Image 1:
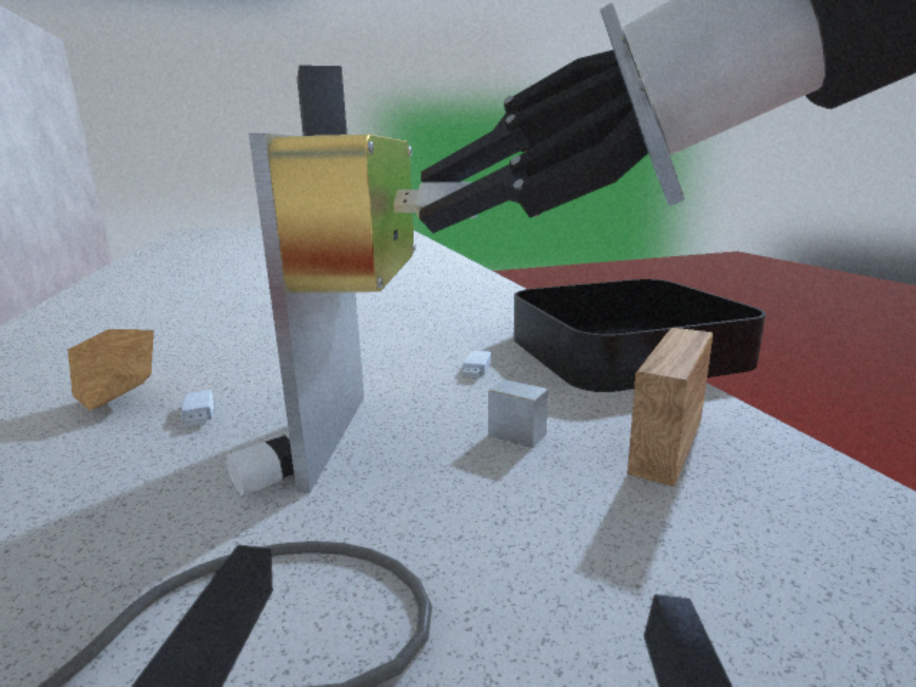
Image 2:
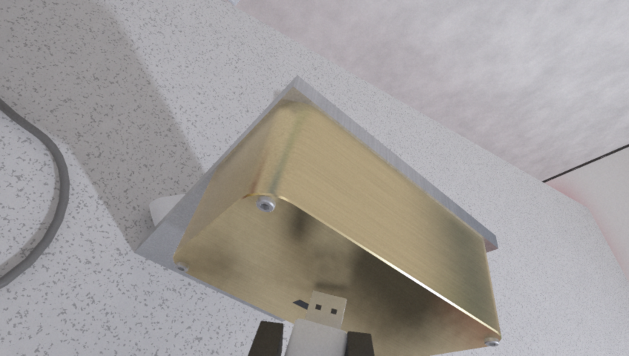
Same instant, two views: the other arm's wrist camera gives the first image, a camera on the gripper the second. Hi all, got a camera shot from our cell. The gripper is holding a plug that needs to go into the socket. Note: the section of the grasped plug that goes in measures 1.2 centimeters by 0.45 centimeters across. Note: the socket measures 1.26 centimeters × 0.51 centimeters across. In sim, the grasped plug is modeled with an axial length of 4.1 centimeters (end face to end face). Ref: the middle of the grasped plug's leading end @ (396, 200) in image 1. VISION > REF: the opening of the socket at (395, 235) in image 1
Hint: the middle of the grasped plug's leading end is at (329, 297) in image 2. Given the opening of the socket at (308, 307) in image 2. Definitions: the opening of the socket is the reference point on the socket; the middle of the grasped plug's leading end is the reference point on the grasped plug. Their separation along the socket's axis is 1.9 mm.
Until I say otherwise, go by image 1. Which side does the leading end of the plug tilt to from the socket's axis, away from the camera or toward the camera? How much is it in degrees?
6° away
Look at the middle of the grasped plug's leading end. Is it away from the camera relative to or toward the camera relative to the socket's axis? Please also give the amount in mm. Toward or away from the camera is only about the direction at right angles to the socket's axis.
6 mm toward
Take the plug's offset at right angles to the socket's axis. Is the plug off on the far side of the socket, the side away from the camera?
No
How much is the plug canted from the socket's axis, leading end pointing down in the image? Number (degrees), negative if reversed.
-1
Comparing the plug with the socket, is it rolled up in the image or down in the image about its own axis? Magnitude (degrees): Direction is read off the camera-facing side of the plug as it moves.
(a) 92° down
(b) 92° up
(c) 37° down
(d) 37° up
c
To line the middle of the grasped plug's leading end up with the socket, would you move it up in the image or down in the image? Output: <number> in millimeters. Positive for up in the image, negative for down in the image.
-17
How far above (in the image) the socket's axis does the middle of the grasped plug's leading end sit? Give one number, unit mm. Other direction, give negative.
+17
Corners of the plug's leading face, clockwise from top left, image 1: (397, 189), (399, 196), (394, 212), (392, 205)
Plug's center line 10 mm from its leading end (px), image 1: (415, 200)
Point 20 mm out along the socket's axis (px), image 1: (434, 234)
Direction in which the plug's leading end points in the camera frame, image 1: [-0.98, -0.04, 0.18]
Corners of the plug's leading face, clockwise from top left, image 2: (313, 289), (347, 298), (345, 304), (312, 295)
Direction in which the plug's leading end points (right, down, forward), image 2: [0.25, -0.66, 0.71]
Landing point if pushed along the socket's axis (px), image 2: (330, 292)
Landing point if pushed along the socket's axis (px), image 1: (392, 200)
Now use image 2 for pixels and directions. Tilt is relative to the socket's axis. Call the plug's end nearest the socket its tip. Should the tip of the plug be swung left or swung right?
It should be swung left.
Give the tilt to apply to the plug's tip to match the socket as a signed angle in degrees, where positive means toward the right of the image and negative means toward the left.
-5°
